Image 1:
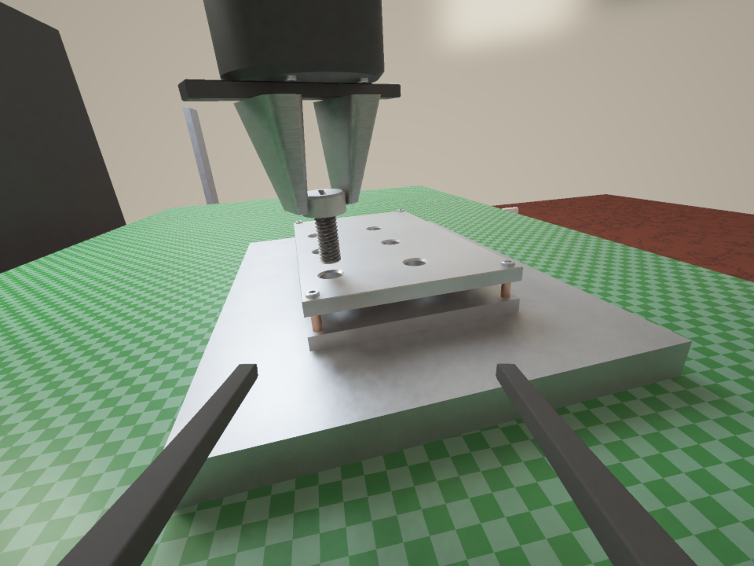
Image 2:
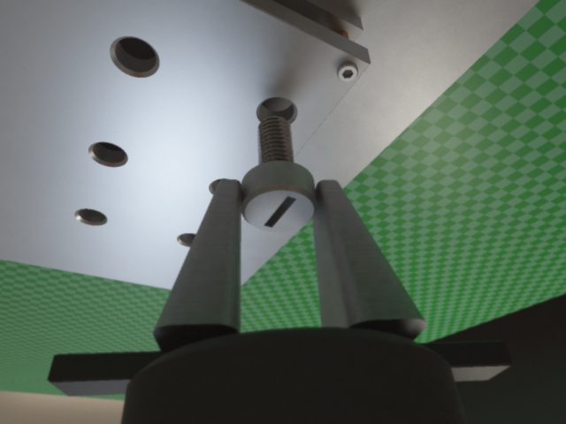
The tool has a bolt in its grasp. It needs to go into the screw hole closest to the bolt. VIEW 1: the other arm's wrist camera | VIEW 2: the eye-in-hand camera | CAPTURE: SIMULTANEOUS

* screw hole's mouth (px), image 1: x=330, y=274
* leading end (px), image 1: x=330, y=260
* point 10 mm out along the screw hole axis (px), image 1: x=328, y=257
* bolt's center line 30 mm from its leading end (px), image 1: x=323, y=205
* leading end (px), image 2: x=274, y=128
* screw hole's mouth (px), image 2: x=276, y=113
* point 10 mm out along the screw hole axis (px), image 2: x=277, y=133
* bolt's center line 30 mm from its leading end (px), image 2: x=278, y=194
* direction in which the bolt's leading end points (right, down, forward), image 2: [-0.05, -0.80, 0.60]
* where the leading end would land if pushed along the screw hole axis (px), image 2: x=274, y=113
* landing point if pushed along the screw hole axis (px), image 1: x=332, y=273
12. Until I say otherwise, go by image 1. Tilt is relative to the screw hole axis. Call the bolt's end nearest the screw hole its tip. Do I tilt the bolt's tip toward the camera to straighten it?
Yes.
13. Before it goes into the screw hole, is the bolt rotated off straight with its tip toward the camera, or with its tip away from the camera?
It's rotated with its tip away from the camera.
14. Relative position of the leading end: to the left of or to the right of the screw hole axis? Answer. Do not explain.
right
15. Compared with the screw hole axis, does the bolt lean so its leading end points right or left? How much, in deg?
0°
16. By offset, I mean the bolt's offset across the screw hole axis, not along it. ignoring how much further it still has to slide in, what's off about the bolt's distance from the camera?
it's too far
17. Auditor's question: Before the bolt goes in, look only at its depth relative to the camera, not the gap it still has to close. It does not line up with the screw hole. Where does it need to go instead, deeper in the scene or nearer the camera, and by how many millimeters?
Nearer the camera, 0.7 mm
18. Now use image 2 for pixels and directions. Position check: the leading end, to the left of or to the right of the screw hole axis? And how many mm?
left, 1.0 mm
